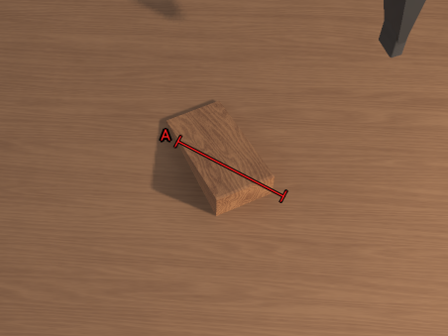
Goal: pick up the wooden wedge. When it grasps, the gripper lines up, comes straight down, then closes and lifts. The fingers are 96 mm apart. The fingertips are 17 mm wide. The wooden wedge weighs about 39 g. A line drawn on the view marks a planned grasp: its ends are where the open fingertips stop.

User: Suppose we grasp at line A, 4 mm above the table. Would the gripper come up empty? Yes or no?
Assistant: Yes
